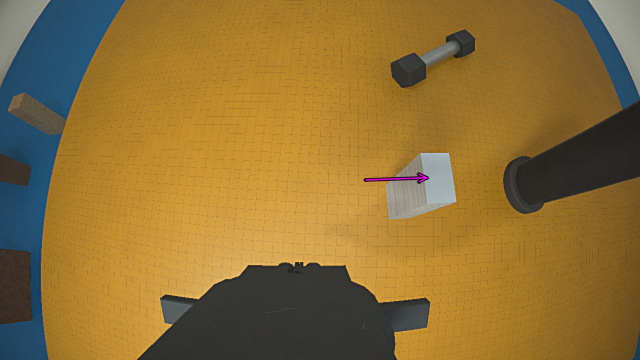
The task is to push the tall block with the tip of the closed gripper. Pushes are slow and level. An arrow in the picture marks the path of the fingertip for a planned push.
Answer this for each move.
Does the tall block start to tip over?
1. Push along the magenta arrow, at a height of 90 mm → Yes.
